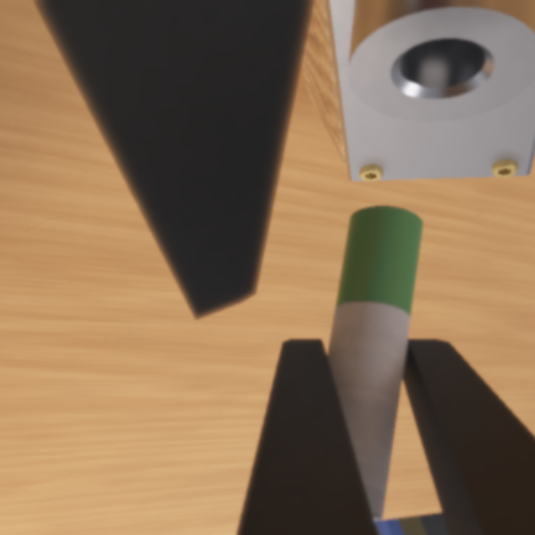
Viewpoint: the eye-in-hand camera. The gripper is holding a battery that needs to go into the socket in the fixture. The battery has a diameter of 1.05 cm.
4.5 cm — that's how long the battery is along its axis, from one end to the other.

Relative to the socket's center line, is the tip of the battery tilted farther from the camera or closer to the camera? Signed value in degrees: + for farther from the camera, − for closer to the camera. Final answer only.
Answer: -1.8
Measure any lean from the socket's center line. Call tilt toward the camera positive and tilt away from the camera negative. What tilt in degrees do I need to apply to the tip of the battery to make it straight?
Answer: -1.8°
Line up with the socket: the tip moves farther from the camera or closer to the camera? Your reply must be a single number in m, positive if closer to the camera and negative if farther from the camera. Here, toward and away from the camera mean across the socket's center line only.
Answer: 0.002
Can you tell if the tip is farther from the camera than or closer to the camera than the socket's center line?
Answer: Farther
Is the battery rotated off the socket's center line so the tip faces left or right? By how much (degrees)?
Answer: Right, 3.9°
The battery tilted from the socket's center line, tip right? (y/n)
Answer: Yes
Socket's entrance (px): (441, 70)
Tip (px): (386, 220)
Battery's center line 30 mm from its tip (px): (356, 414)
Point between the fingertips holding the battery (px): (359, 348)
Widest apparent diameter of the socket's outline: 87 px
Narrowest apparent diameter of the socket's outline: 50 px
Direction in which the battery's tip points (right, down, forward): [0.22, -0.95, 0.24]
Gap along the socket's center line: 0.024 m
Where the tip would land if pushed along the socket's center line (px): (396, 82)
